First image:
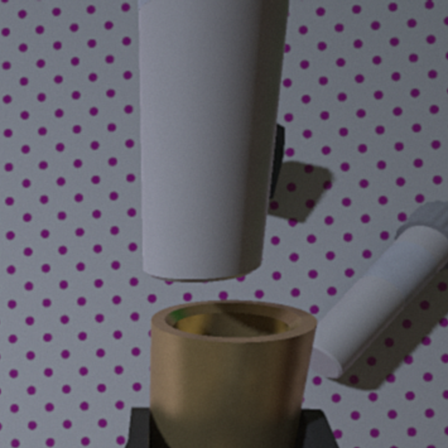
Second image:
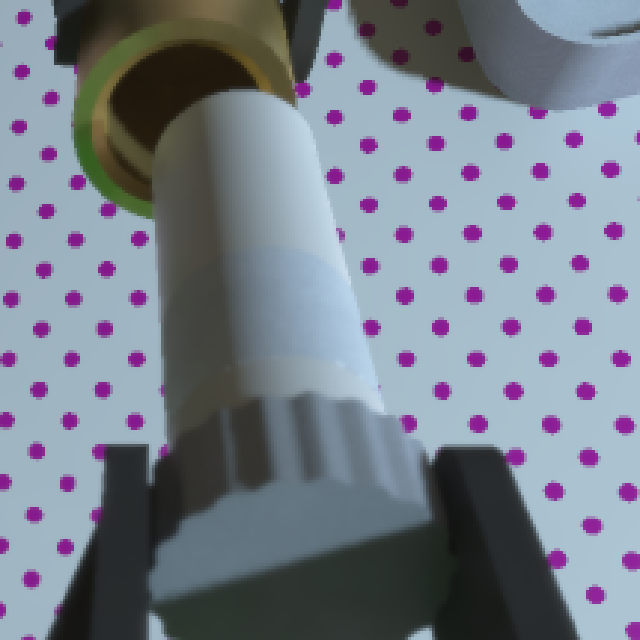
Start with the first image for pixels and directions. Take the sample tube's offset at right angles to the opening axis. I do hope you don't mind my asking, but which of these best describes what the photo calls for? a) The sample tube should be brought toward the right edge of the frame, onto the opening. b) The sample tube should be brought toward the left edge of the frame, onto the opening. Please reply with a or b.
a

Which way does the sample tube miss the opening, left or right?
left

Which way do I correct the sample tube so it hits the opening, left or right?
right

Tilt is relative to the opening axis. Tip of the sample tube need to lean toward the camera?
Yes

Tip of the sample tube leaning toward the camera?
No

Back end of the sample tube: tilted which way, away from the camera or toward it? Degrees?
Toward the camera, 3°
